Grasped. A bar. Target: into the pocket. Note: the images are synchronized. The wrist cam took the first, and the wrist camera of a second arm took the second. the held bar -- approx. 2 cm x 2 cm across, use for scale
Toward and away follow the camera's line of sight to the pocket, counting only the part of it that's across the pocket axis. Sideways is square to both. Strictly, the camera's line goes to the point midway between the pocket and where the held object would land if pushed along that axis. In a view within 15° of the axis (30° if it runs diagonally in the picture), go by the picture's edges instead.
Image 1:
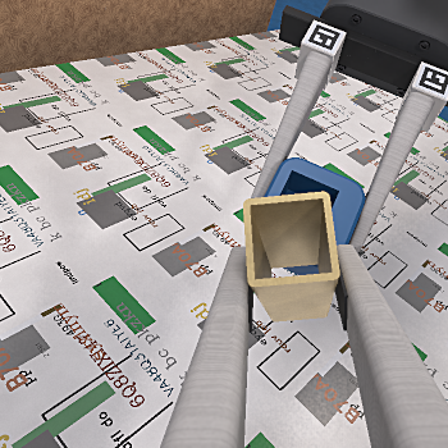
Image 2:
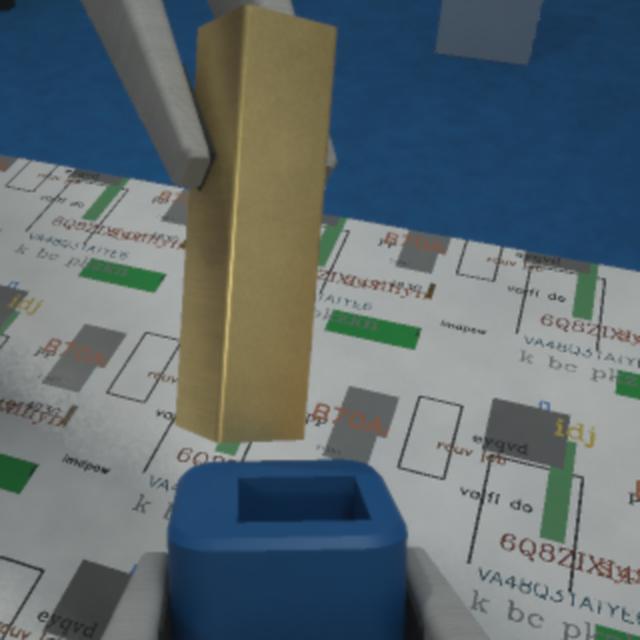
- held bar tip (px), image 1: (296, 290)
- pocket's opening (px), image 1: (305, 202)
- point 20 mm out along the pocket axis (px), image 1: (312, 182)
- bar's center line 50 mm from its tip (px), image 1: (293, 262)
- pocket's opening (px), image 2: (300, 497)
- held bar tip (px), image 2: (238, 431)
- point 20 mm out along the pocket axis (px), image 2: (299, 378)
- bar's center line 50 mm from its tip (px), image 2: (256, 177)
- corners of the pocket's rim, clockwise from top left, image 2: (238, 477), (354, 475), (371, 520), (237, 522)
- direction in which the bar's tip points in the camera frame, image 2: [-0.07, 0.99, 0.14]
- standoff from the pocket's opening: 1.8 mm
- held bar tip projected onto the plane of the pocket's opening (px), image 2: (238, 440)
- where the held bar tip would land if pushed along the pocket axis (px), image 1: (296, 291)
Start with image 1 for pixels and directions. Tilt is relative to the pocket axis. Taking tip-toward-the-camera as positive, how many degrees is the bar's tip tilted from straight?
-6 degrees
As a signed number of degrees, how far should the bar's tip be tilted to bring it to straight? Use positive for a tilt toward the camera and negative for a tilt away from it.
+6°
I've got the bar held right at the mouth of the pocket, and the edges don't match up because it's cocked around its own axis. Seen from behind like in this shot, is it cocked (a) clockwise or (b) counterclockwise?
b
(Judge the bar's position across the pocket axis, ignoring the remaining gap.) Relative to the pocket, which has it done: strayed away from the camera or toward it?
toward
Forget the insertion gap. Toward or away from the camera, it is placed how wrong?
Too much toward the camera
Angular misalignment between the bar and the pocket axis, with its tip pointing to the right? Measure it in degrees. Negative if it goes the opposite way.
5
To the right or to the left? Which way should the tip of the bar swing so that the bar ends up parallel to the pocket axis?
left
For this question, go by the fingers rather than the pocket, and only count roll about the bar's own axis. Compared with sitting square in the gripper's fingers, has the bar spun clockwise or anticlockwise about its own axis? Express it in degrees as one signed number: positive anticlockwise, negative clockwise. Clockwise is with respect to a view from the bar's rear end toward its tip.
4
